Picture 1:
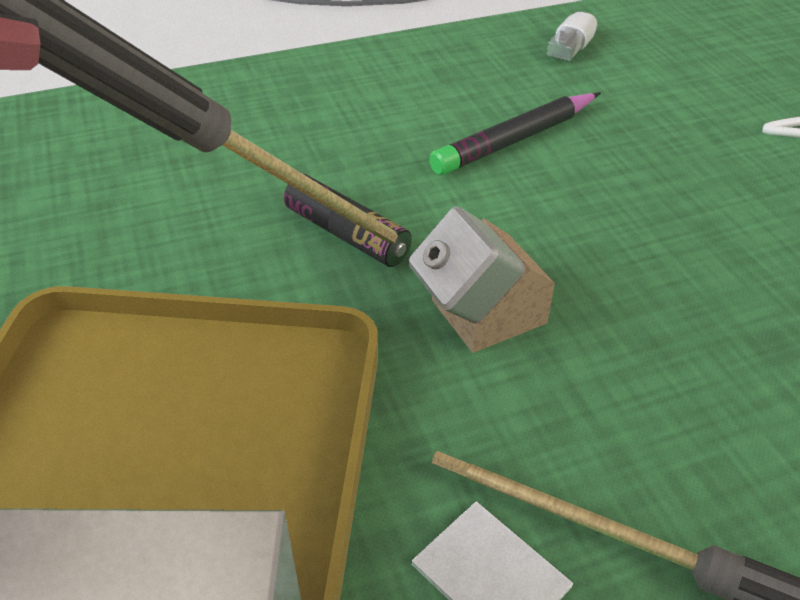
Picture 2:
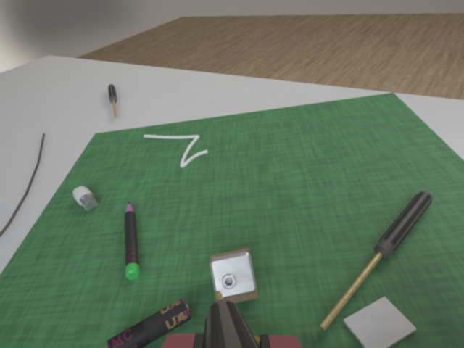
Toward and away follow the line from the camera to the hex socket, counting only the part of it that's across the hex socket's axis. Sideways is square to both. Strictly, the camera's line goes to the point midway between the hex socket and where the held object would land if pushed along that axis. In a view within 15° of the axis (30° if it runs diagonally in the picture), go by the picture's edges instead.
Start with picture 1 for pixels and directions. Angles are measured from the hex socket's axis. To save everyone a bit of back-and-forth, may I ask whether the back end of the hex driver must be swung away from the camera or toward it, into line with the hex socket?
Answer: Away
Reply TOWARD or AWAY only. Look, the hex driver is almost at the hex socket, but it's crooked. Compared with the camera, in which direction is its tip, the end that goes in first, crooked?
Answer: AWAY
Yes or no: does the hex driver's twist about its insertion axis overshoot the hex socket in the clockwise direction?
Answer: Yes
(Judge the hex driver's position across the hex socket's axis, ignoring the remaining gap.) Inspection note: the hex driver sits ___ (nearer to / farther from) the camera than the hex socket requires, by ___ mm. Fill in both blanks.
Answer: Farther from, 7.5 mm
